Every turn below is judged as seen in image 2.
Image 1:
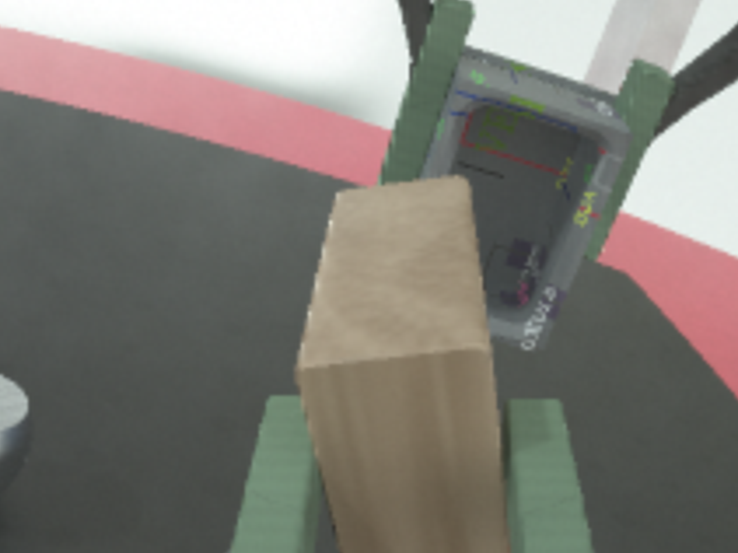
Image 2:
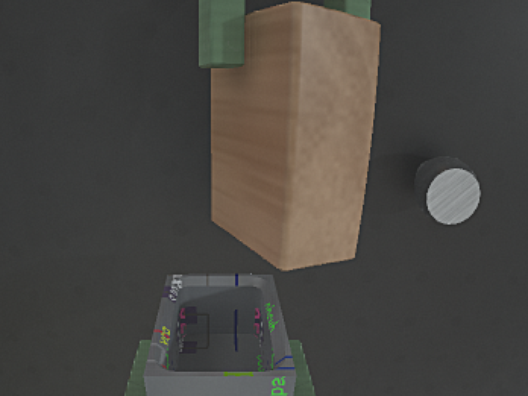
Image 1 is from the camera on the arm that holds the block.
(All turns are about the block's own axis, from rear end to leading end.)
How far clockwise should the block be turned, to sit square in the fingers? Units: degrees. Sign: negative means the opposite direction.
8
